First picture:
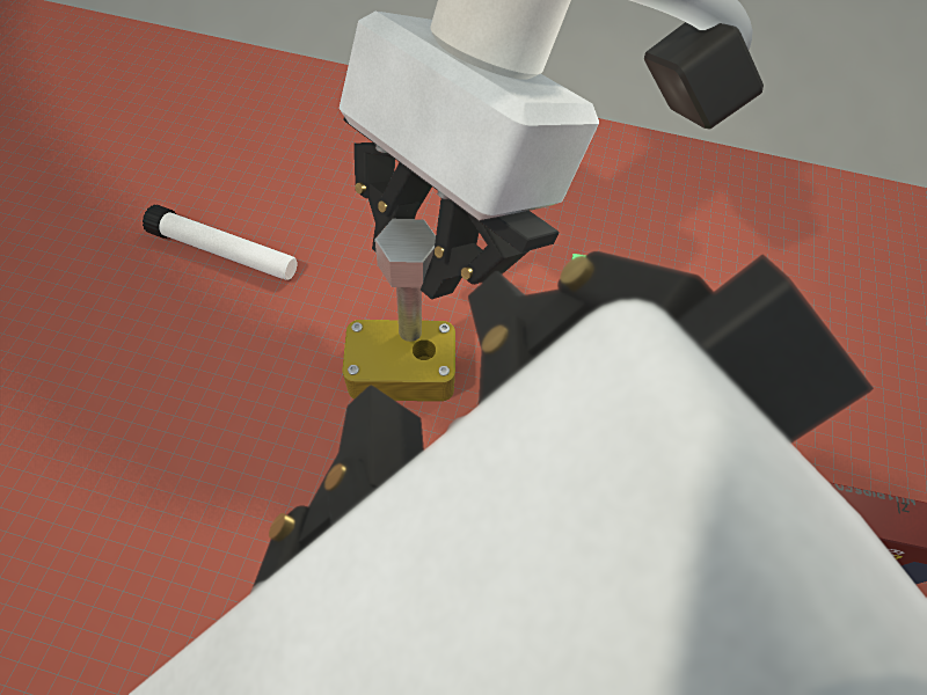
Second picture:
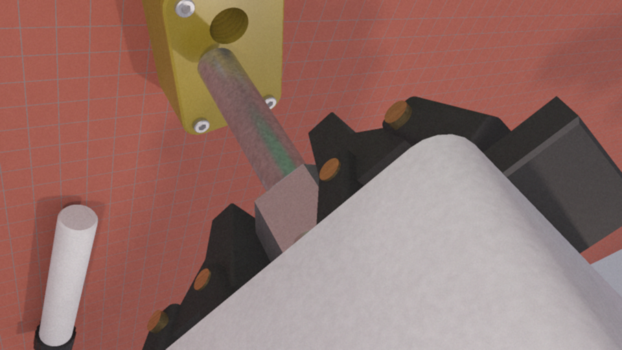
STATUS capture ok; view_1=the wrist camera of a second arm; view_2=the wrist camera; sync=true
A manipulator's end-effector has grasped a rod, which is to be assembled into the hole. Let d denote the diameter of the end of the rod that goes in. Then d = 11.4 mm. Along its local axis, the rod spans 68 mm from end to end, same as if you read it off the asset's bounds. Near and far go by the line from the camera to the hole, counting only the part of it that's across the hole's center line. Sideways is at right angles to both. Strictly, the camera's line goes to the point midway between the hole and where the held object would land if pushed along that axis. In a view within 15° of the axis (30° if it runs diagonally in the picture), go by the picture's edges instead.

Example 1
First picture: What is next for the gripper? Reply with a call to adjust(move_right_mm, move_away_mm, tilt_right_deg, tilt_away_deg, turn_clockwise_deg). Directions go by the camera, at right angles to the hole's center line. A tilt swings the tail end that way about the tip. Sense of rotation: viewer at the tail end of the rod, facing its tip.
adjust(6.2, -7.3, -1, -2, 0)
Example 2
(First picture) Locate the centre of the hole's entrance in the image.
[424, 349]
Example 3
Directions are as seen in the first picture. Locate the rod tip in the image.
[410, 331]
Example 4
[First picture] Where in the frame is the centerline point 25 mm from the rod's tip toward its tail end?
[409, 302]
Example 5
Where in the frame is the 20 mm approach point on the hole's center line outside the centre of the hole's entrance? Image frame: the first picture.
[423, 329]
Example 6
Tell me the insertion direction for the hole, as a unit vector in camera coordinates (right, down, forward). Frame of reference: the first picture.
[-0.04, 0.49, 0.87]
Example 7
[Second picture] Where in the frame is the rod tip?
[216, 65]
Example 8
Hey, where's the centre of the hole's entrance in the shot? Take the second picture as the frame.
[229, 26]
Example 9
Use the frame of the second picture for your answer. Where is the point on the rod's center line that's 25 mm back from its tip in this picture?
[253, 124]
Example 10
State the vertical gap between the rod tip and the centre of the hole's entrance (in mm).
6.0
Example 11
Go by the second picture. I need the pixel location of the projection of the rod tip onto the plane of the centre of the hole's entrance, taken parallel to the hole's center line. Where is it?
[208, 52]
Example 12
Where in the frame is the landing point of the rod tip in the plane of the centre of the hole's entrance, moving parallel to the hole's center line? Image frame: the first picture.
[410, 337]
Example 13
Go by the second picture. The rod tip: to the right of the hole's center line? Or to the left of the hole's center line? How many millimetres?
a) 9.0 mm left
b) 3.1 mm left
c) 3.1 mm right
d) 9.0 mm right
a
